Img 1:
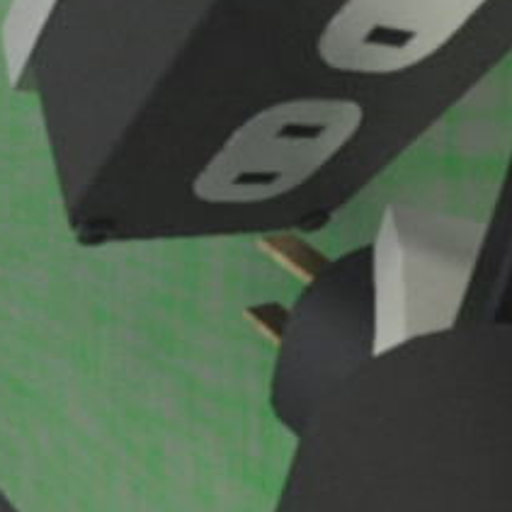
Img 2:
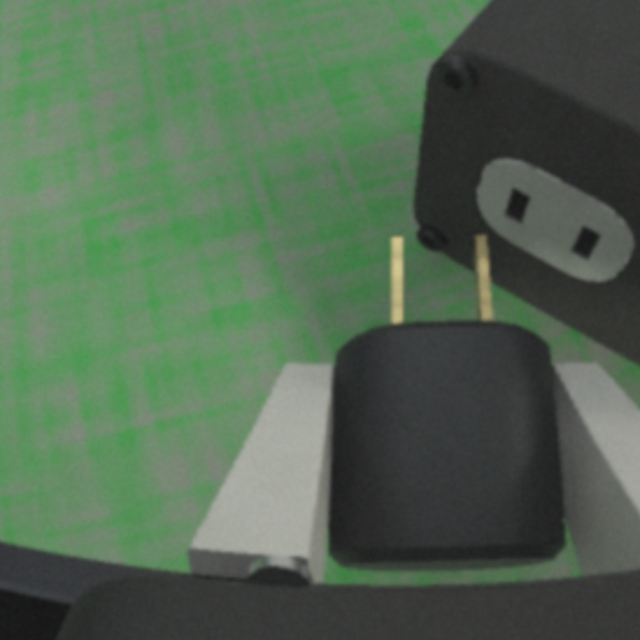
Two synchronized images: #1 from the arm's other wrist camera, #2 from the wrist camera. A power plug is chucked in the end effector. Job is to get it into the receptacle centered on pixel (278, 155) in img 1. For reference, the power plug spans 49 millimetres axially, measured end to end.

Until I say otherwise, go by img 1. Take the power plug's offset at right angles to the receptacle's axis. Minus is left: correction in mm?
9 mm

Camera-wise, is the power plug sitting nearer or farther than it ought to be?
farther

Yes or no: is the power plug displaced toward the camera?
No

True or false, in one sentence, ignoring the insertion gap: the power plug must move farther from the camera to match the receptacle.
False, it must not move farther from the camera.

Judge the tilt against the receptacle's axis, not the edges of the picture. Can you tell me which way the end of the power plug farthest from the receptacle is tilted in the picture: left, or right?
Right

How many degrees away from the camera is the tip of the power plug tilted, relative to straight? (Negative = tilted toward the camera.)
26°

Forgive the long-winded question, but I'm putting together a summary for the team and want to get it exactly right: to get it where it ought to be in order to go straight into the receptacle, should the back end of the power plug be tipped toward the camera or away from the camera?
Away

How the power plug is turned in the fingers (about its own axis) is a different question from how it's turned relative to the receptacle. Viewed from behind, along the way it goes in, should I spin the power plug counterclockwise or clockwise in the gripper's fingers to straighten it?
clockwise

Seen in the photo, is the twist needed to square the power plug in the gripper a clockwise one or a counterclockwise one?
It's a clockwise twist.

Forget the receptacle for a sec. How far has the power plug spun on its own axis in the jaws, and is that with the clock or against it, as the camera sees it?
4 degrees against the clock

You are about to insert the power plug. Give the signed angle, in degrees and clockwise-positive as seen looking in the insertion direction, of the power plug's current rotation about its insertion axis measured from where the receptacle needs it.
-4°

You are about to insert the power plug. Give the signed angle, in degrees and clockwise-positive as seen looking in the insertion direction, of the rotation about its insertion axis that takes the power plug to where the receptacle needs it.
+4°

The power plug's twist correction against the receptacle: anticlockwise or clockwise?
The twist correction is clockwise.
